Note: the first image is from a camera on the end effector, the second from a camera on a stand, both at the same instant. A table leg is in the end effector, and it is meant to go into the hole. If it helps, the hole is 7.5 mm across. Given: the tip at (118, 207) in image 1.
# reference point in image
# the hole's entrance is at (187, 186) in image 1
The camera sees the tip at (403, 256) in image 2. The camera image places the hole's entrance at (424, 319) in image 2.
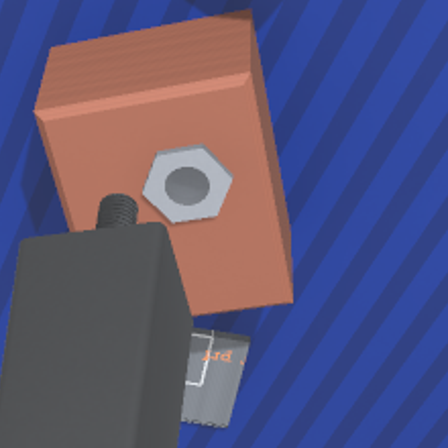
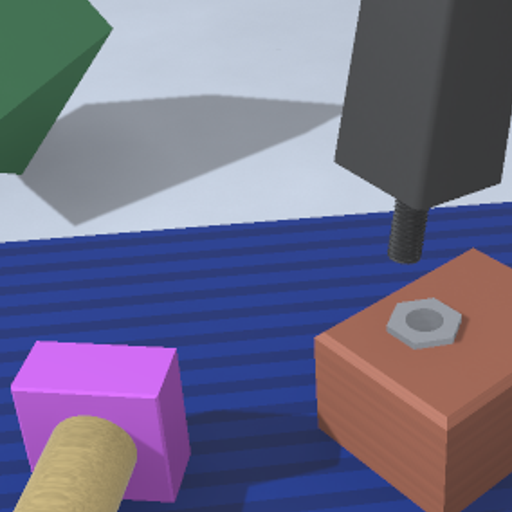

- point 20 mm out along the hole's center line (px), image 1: (182, 254)
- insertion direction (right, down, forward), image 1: [0.12, -0.63, 0.77]
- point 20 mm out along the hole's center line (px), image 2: (426, 233)
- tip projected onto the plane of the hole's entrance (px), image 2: (402, 365)
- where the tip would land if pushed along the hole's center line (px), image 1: (130, 126)
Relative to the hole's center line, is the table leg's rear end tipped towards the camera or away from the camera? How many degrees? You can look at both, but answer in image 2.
4 deg away
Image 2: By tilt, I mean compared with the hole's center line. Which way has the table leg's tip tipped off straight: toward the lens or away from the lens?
Toward the lens, by 4°.
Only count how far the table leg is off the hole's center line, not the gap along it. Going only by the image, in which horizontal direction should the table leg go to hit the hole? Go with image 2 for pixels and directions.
Rightward
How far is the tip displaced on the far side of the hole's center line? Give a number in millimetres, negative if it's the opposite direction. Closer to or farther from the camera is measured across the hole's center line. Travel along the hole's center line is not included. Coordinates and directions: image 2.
-13.8
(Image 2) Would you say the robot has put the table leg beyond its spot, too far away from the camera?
No
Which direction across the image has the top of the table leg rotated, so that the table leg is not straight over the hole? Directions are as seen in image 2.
Right
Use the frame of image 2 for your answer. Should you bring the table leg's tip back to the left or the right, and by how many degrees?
The right, 7°
